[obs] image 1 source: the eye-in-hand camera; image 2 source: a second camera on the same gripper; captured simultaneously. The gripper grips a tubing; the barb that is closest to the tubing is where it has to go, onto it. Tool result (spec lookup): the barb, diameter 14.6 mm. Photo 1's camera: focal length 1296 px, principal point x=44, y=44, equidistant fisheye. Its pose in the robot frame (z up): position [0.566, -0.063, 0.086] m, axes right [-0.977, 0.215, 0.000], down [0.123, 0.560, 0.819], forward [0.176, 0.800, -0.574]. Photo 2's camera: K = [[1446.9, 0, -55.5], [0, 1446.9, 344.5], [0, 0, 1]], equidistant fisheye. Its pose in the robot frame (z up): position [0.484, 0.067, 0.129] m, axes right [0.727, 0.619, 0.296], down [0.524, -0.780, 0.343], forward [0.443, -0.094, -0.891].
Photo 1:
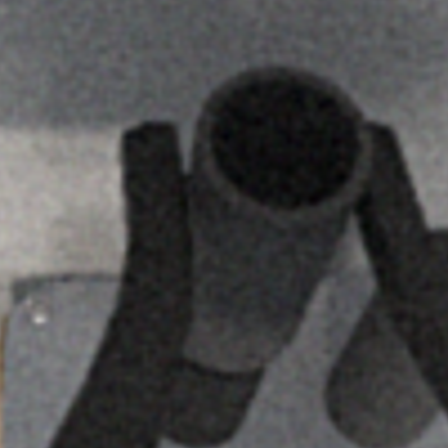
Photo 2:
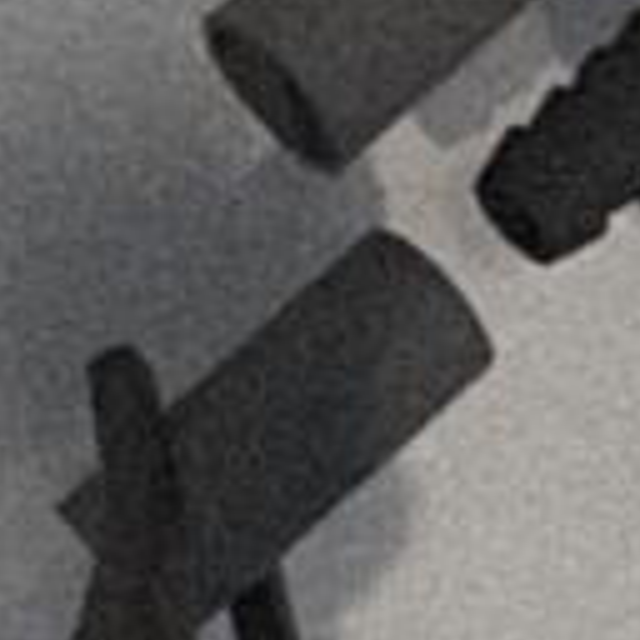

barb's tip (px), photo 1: x=219, y=341
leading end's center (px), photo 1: x=231, y=306
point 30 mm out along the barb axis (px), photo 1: x=251, y=241
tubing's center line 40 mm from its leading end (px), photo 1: x=283, y=145
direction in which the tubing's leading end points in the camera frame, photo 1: [0.00, 0.57, 0.82]
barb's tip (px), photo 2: x=513, y=222
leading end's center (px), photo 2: x=431, y=296
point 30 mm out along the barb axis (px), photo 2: x=292, y=424
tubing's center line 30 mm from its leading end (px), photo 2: x=200, y=503
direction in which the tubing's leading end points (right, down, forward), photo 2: [0.76, -0.65, 0.01]
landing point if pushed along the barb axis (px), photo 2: x=513, y=221
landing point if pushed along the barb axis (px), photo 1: x=220, y=340
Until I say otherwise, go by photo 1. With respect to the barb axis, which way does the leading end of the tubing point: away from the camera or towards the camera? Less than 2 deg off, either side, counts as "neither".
neither
